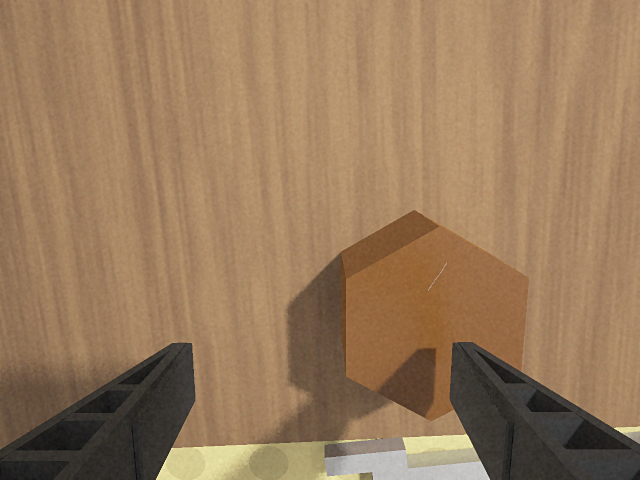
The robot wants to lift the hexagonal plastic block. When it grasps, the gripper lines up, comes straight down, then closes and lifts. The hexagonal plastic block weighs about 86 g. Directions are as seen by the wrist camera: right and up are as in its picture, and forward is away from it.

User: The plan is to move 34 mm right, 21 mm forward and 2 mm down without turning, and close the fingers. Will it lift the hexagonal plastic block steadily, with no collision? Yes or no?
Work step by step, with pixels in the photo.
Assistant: Open fingertips: (315, 360) and (536, 359)
Their height above the table: 30 mm
Way in: clear.
The fingers overlap it by 8 mm from their tips.
Width at the pads: 53 mm
Once gripped, the pads press on it head-on.
Weight: about 86 g
Center of mass: (422, 307), 14 mm horizontally from the middle of where it's gripped
The pads can hold that.
Answer: Yes

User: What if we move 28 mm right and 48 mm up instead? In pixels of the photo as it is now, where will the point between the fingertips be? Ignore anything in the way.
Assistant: (423, 199)

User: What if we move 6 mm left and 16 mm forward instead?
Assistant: (301, 356)

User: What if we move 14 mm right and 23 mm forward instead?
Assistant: (364, 351)

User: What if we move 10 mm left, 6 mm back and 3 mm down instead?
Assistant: (286, 388)

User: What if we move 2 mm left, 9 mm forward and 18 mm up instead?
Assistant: (315, 302)

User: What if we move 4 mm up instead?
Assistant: (322, 356)

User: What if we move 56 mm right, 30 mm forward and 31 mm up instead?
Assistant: (482, 257)
